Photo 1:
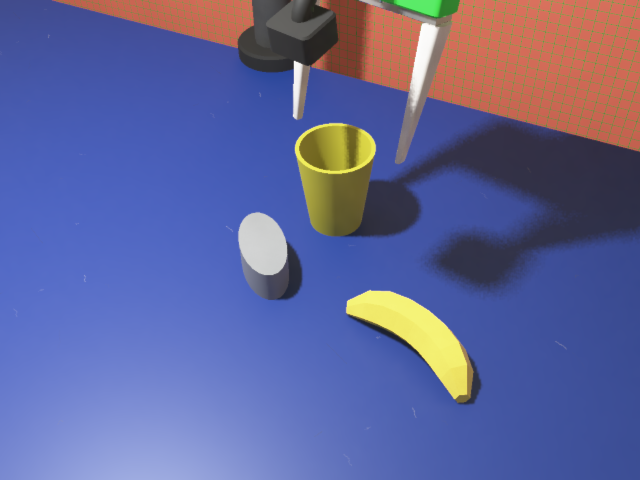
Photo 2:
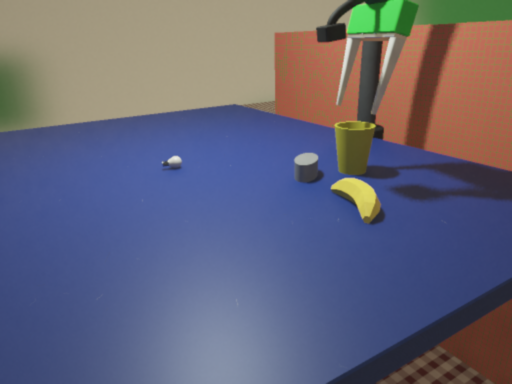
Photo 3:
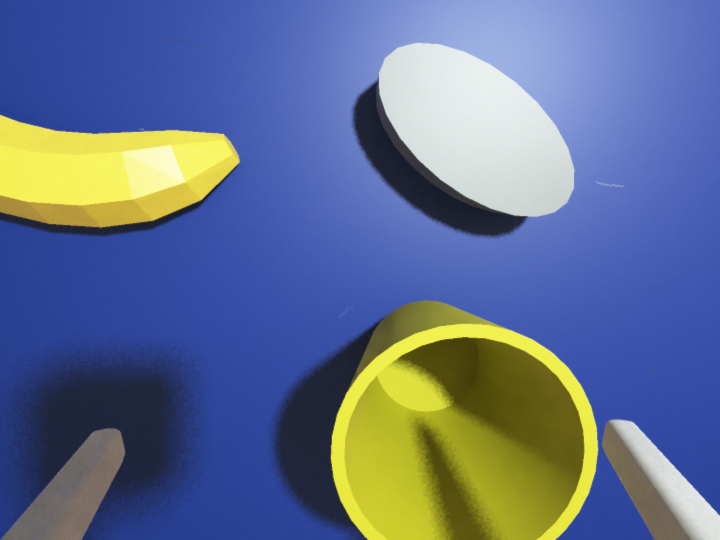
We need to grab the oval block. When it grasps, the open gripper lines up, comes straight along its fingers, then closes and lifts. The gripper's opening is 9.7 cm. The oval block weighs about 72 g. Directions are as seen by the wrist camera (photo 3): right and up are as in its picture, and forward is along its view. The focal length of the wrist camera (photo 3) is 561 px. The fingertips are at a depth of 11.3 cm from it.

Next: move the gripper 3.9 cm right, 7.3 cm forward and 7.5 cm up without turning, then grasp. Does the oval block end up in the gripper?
No

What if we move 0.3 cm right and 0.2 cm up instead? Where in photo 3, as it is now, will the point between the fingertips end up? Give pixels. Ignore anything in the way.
(379, 428)

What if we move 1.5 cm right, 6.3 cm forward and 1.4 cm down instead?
(409, 421)

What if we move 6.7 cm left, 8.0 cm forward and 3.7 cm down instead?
(168, 476)

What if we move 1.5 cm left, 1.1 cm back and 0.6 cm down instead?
(278, 491)

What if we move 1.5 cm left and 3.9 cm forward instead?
(305, 395)

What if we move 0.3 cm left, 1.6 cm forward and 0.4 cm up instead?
(349, 398)

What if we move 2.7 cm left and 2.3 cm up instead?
(229, 323)

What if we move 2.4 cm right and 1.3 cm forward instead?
(471, 421)
